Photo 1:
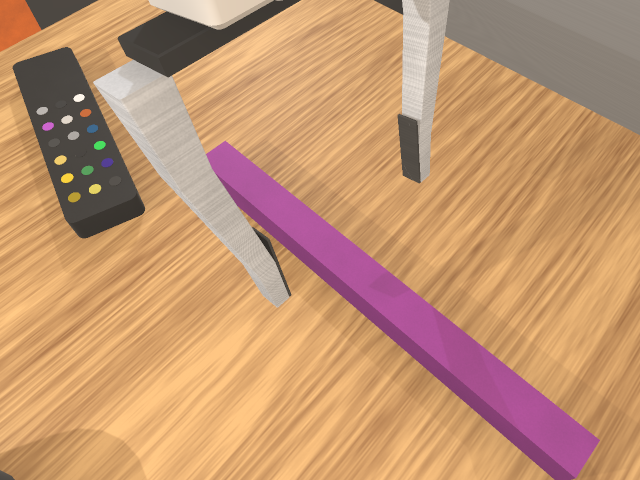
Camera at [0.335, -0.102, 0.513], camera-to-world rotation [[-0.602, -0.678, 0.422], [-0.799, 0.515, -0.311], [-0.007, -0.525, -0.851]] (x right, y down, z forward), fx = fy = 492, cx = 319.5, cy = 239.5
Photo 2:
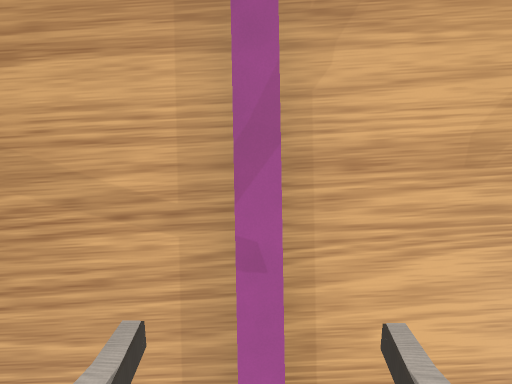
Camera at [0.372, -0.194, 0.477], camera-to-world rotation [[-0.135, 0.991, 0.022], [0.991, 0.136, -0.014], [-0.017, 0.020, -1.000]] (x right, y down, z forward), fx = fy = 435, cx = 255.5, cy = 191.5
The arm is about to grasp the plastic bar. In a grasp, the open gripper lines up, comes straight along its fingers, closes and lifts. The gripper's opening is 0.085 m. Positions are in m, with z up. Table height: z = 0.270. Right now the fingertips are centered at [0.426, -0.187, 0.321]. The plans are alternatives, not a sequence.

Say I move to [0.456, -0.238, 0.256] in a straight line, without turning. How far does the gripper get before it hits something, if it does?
About 0.054 m

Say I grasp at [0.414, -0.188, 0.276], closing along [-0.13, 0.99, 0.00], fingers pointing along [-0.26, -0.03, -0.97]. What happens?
It's held firmly, and lifts cleanly.

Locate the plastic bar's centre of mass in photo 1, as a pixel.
[364, 284]

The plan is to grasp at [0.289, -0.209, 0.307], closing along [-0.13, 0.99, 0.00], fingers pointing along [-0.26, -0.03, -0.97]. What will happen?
The fingers miss it, and close on air.

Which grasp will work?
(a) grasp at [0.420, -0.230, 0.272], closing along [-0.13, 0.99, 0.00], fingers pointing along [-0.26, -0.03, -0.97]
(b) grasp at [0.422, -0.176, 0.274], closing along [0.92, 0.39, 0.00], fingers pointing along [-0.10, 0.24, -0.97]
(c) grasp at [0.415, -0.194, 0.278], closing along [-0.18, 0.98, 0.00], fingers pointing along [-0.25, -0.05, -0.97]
(c)

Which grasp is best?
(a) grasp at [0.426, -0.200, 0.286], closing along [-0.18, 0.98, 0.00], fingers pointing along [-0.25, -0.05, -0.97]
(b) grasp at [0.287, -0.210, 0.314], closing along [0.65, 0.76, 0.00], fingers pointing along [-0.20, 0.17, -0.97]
(a)

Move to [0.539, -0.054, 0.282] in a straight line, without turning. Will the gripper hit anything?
Yes.

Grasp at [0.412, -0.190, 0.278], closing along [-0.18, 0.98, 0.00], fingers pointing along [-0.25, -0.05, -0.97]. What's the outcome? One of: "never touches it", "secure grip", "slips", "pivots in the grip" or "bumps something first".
secure grip

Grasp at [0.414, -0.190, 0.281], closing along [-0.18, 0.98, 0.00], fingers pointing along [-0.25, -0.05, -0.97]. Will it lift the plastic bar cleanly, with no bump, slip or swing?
Yes

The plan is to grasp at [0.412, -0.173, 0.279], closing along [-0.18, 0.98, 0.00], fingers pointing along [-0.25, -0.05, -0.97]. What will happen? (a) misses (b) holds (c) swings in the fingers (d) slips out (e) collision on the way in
b
